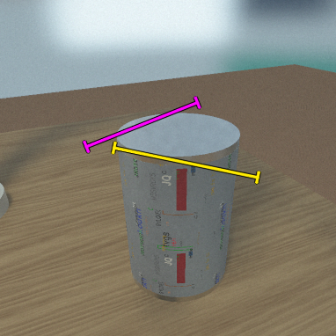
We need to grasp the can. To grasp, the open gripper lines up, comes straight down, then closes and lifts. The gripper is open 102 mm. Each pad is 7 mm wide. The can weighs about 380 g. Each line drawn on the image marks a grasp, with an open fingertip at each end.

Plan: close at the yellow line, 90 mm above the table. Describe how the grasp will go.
It's held firmly, and lifts cleanly.
